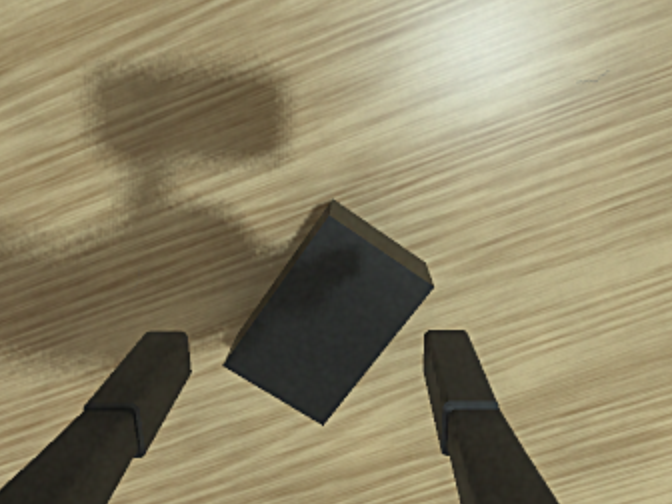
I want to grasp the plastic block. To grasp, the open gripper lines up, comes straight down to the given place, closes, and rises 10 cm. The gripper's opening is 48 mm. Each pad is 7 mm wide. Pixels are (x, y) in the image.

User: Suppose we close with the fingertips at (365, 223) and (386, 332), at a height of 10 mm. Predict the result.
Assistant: A finger hits the plastic block on the way in.
